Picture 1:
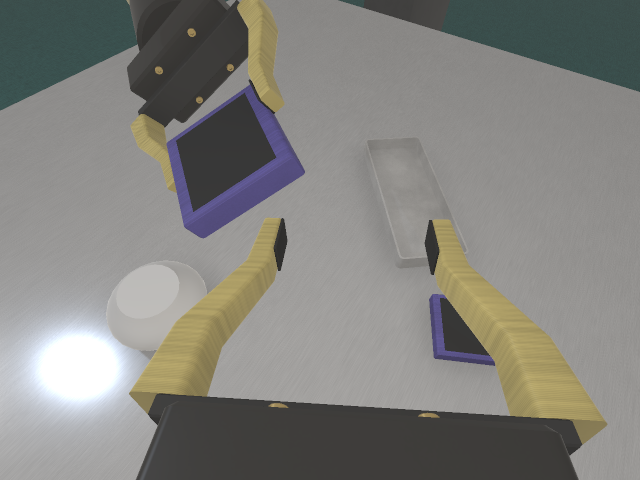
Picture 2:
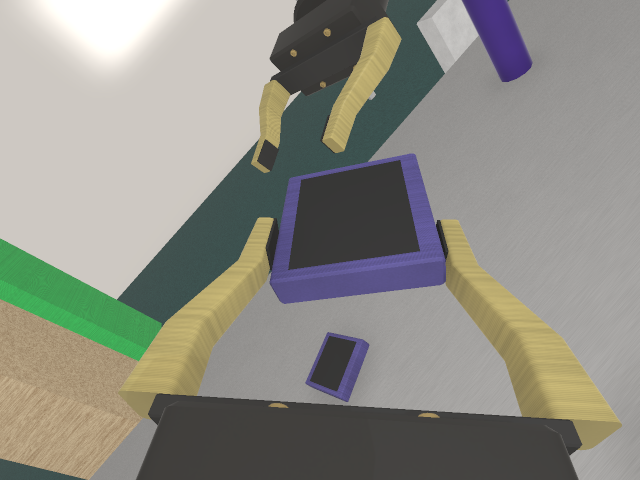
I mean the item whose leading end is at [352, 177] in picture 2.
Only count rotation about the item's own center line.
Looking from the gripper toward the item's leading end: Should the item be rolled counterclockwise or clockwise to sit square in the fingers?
clockwise
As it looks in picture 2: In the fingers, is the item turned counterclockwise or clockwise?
counterclockwise
